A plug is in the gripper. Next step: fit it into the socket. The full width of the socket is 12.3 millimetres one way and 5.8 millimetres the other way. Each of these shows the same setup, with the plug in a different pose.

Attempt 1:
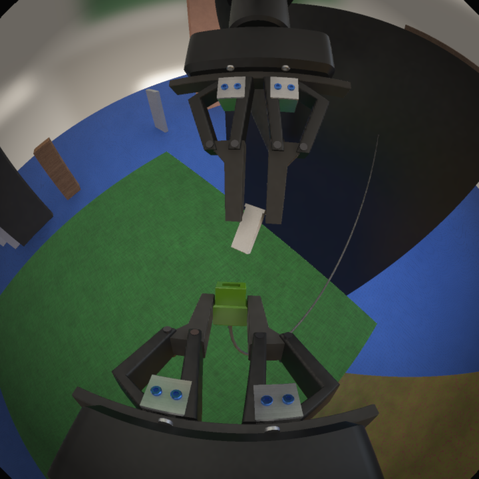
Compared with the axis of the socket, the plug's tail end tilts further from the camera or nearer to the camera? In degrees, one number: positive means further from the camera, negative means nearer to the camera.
-1
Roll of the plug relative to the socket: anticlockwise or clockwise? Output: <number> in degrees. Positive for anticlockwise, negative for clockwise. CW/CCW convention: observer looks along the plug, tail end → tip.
-24
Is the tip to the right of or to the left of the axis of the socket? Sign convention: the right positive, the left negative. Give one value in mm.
5.3
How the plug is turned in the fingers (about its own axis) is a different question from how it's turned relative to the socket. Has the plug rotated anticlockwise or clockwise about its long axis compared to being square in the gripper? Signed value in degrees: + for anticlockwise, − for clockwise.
-16
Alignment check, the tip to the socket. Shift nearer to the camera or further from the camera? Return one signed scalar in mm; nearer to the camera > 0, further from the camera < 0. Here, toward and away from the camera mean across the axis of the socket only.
-6.0
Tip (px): x=240, y=250
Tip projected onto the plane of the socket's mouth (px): x=238, y=288

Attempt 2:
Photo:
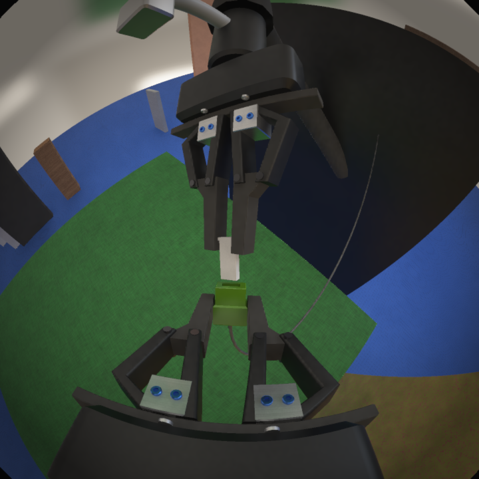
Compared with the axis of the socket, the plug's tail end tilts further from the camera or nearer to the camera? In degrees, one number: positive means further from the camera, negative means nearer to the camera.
0
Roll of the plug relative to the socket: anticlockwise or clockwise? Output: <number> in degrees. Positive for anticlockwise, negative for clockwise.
-24
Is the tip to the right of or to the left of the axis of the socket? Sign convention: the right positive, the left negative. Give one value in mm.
-0.8
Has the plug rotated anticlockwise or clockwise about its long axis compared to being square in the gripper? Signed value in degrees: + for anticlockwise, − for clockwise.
9
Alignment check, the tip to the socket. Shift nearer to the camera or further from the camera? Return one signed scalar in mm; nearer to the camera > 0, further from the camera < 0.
1.4
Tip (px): x=230, y=279
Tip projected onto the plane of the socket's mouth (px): x=230, y=284

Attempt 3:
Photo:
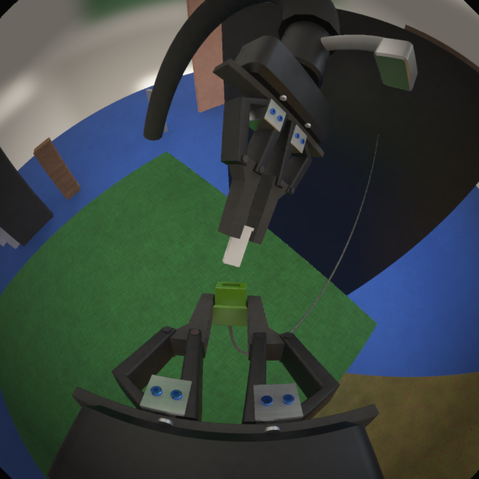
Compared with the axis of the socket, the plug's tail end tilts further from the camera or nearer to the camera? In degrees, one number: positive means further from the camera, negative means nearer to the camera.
0
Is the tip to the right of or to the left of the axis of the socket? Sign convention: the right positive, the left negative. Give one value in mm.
-0.7
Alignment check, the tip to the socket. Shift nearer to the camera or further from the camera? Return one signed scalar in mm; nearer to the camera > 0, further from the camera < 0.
6.1
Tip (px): x=230, y=264
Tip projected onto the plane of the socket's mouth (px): x=230, y=282

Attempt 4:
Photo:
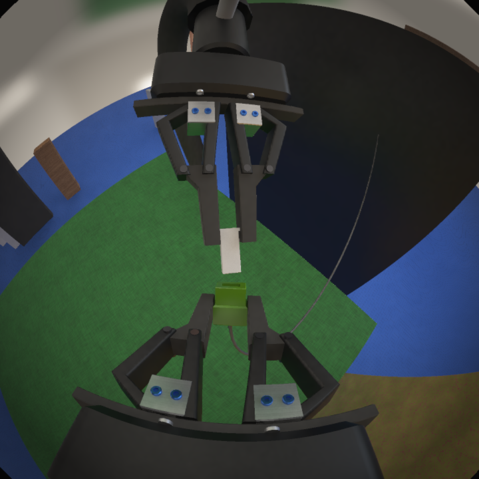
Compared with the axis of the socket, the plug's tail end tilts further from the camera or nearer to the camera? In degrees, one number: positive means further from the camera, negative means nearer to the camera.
1
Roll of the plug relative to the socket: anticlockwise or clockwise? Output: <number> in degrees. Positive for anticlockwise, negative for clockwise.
11
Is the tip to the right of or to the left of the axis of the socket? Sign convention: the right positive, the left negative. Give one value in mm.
-0.1
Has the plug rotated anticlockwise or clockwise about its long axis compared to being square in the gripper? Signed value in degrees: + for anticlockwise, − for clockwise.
-3
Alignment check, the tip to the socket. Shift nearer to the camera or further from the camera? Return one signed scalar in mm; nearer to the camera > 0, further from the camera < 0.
-3.5
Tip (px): x=231, y=272
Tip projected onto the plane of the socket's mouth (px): x=231, y=286
